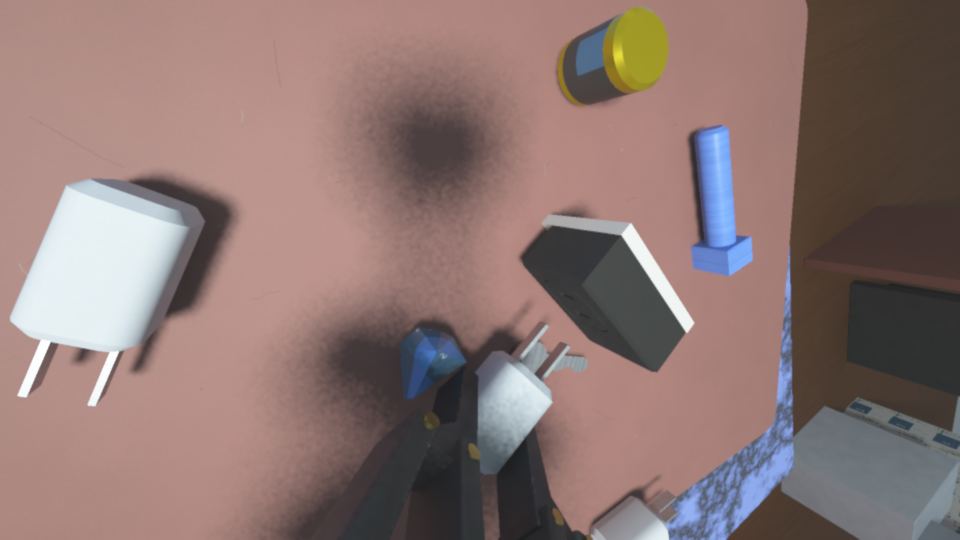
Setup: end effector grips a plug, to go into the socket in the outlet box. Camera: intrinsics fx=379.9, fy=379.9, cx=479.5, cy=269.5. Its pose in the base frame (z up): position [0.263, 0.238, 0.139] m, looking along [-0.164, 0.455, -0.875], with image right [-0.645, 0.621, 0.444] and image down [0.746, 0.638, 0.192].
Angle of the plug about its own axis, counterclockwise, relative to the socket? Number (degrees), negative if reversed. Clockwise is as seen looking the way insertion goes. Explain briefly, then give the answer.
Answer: Across its tip, its midline runs from (543, 322) to (566, 345)
Matched to the socket, that would run from (545, 323) to (564, 343)
So it's rolled about 14° counterclockwise
=> 14
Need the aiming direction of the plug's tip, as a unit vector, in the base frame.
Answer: [-1.00, 0.03, -0.01]
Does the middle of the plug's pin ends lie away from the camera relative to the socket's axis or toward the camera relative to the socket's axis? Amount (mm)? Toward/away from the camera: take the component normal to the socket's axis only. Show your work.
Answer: Tip at (555, 333), socket at (575, 306)
Gap along the axis ≈ 13.6 mm
Pushed straight in, it lands at (575, 307)
Its miss has a component of 0.5 px away from the camera
Scale that way ≈ 0.61 px/mm
Offset = 0.5 / 0.61 = 0.8 mm
=> away, 0.8 mm
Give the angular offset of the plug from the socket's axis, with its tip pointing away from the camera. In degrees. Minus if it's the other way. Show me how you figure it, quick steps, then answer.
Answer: If it were straight, the plug would be seen about 81° from end-on
It's seen about 79° from end-on
Its tail end leans 81 - 79 = 2° toward the camera, so its tip points away from the camera
=> 2
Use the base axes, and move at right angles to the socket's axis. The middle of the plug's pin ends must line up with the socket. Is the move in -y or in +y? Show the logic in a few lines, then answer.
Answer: Move right ≈ -0.5 mm, along [0.00, 0.74, 0.67]
Move away from the camera ≈ -0.9 mm, along [0.00, 0.67, -0.74]
y: -0.5 × 0.74 + -0.9 × 0.67 = -1.0 mm
=> -y
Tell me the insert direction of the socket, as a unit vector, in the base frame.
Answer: [-1.00, 0.00, 0.00]
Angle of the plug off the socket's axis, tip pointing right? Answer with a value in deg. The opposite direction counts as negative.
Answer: 1
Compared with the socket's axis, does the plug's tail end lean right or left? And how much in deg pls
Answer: left, 1 degree
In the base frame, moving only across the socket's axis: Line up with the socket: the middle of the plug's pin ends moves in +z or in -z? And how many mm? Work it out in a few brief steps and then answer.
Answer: Move right ≈ -0.5 mm, along [0.00, 0.74, 0.67]
Move away from the camera ≈ -0.9 mm, along [0.00, 0.67, -0.74]
z: -0.5 × 0.67 + -0.9 × -0.74 = 0.3 mm
=> +z, 0.3 mm
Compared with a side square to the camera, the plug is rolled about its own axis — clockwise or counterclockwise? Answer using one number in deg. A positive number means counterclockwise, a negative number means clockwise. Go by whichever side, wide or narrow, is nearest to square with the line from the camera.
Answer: -28
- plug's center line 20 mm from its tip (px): (523, 373)
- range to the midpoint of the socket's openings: 15.7 cm
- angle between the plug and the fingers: 66 degrees
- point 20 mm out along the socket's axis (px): (544, 345)
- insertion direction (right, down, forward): [0.65, -0.75, 0.16]
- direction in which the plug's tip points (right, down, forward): [0.66, -0.73, 0.18]
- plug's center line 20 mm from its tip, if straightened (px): (523, 373)
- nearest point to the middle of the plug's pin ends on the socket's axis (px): (554, 332)
